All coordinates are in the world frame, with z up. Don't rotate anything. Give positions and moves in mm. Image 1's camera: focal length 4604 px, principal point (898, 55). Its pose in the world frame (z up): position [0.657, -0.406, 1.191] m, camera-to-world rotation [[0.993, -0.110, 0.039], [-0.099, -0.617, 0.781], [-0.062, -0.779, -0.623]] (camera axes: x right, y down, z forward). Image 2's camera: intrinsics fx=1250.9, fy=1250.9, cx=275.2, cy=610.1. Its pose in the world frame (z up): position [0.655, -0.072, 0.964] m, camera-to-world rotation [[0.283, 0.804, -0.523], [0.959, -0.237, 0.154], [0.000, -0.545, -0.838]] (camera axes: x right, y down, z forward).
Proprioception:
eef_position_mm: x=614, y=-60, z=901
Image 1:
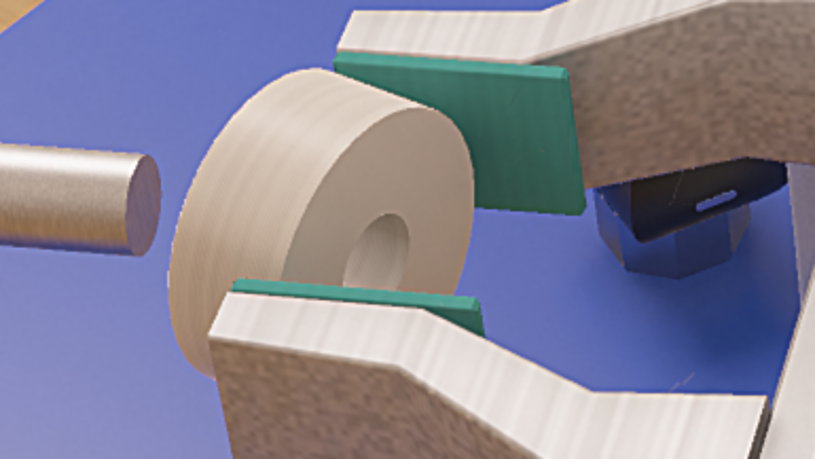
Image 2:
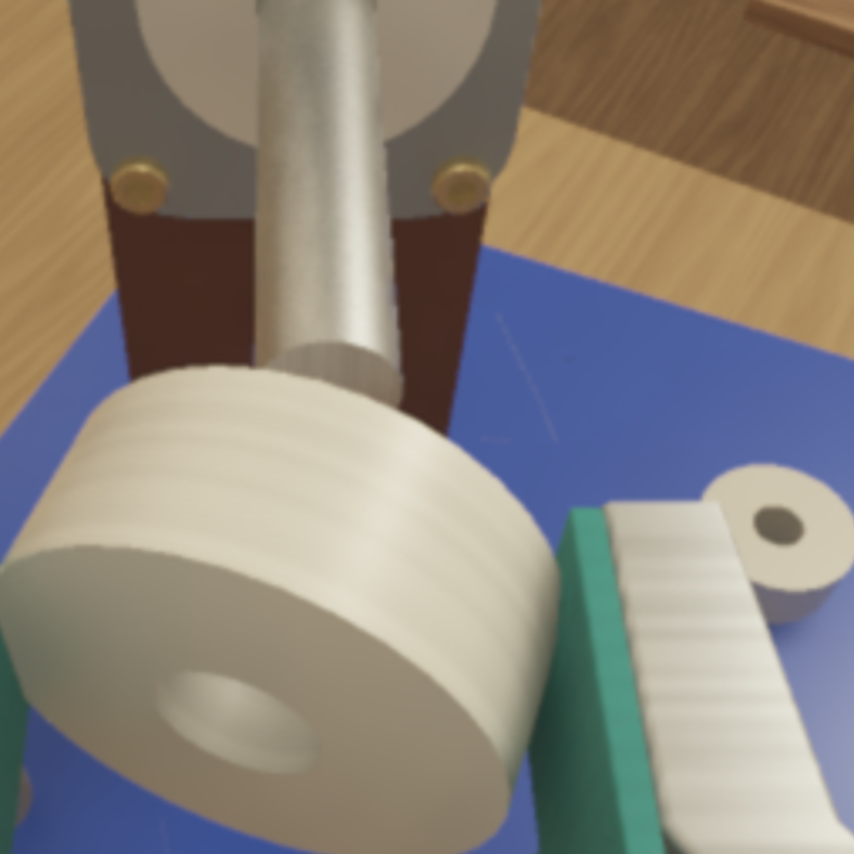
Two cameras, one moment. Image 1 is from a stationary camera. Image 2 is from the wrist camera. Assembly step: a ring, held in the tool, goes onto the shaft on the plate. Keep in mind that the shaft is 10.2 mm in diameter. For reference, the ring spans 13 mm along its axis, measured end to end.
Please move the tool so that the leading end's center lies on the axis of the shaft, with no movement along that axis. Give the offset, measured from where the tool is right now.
x=0, y=1, z=0
